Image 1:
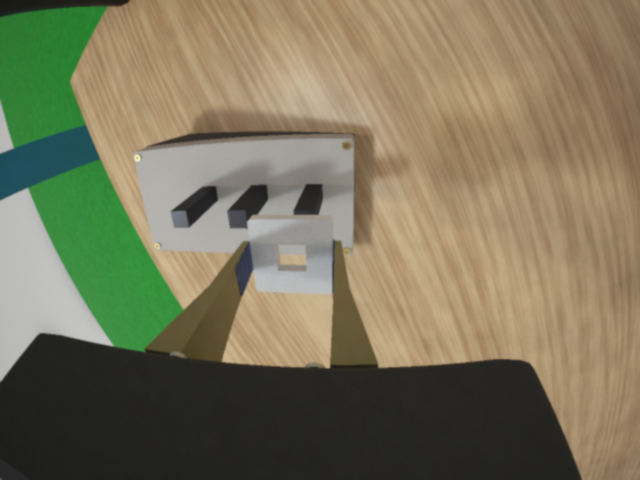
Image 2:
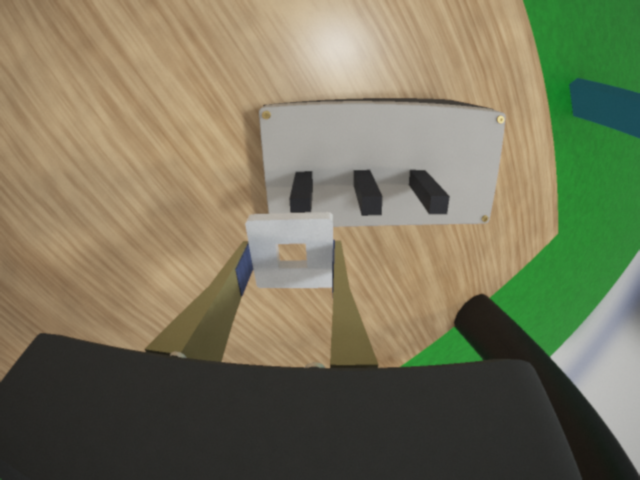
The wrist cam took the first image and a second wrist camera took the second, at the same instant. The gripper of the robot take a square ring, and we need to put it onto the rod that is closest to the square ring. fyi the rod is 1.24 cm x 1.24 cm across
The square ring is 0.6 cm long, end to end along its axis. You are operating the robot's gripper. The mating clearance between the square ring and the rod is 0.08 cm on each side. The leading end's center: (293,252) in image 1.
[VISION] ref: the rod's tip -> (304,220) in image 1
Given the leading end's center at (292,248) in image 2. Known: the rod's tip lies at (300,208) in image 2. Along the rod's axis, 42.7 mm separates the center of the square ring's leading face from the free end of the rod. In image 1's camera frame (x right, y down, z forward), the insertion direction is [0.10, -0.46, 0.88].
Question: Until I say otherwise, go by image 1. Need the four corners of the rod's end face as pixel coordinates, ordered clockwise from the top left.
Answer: (293,210), (313,210), (314,229), (294,229)
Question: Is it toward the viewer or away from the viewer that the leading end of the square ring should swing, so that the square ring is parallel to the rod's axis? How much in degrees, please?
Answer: 3 deg toward
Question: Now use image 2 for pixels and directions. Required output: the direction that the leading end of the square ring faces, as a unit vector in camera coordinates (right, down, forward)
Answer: [0.02, -0.53, 0.85]
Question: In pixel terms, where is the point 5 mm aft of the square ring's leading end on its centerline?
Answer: (291,254)
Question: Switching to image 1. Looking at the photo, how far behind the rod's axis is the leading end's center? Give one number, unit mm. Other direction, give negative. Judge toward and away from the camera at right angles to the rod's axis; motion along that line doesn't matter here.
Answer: -2.4
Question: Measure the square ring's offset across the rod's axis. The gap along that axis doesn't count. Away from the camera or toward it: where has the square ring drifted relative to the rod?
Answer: Toward it
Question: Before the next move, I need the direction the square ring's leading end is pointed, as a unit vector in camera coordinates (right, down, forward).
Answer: [0.09, -0.42, 0.90]
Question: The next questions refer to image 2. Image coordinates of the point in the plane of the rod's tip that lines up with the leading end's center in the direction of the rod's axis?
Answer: (298,211)
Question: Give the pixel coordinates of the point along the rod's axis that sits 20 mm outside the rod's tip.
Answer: (298,223)
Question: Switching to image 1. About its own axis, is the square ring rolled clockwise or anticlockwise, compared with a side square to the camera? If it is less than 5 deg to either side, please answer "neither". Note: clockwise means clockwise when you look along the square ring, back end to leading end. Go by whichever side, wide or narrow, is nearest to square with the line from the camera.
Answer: anticlockwise
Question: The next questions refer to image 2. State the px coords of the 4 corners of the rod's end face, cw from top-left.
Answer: (289,198), (310,198), (311,217), (290,217)
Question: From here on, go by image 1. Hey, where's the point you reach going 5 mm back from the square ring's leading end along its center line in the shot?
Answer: (291,256)
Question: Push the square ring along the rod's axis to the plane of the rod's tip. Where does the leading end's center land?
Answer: (306,217)
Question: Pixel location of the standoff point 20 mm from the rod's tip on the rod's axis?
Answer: (298,234)
